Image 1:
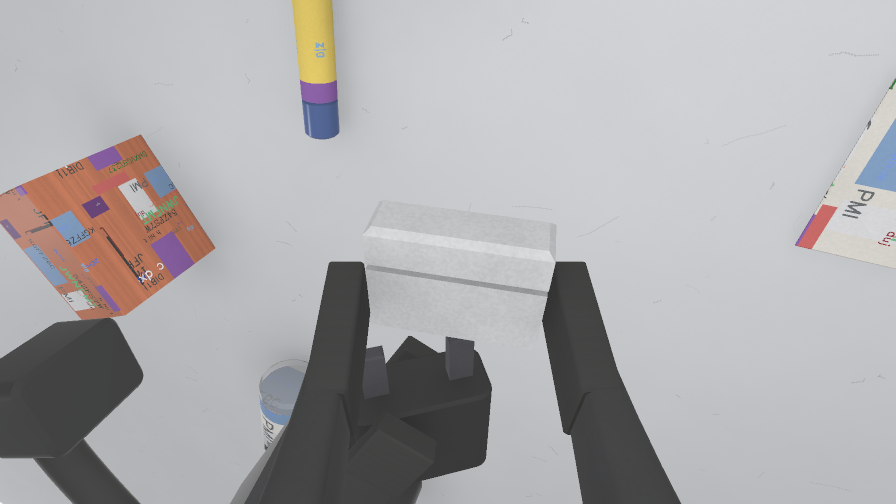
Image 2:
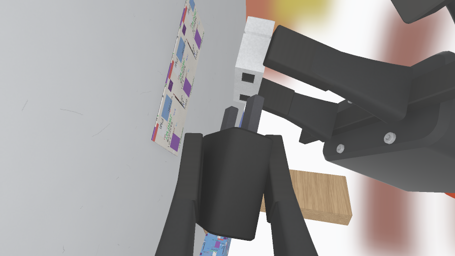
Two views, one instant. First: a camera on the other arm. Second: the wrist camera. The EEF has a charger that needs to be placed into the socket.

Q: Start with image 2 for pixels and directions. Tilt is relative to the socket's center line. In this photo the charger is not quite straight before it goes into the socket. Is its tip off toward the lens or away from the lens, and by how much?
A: Toward the lens, 3°
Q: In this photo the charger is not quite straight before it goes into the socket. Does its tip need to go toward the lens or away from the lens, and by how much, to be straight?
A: Away from the lens, 3°
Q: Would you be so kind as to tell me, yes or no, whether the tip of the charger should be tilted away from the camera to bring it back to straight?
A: Yes
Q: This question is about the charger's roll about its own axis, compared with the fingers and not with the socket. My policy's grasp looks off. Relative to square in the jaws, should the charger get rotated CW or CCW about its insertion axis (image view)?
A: CCW
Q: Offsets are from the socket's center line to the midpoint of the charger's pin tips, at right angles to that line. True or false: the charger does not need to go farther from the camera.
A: False
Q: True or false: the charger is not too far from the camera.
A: True
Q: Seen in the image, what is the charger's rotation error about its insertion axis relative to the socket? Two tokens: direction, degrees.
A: clockwise 25
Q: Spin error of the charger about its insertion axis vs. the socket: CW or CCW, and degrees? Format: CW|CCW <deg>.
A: CW 25
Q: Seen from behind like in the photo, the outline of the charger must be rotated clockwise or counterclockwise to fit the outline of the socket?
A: counterclockwise
